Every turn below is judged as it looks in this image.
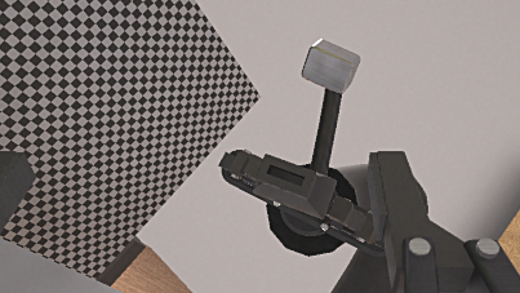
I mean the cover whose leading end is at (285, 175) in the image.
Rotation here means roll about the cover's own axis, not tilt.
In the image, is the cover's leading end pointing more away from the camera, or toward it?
toward
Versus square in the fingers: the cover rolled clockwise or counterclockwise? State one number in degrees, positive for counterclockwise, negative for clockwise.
6
